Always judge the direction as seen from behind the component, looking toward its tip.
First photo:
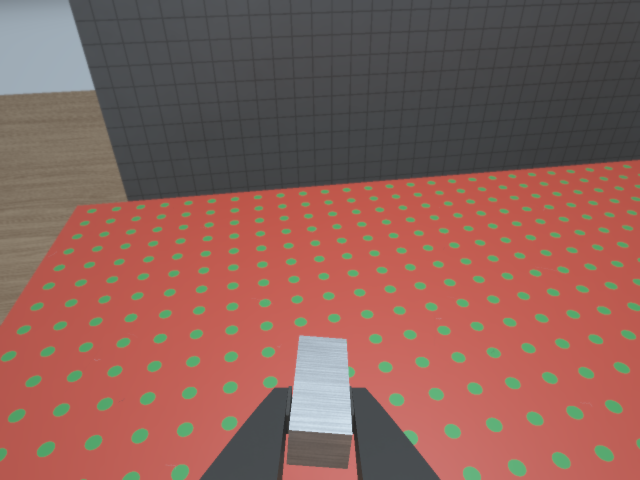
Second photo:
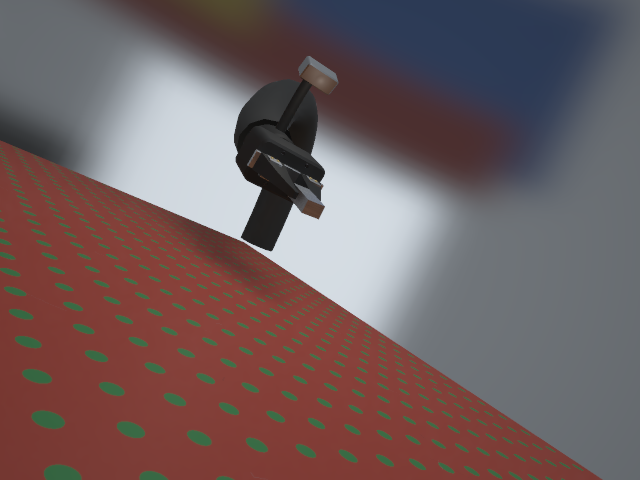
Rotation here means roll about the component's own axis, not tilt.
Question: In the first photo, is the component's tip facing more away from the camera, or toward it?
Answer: Away

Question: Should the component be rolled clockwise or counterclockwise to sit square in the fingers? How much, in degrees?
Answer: Counterclockwise, 4.5 deg
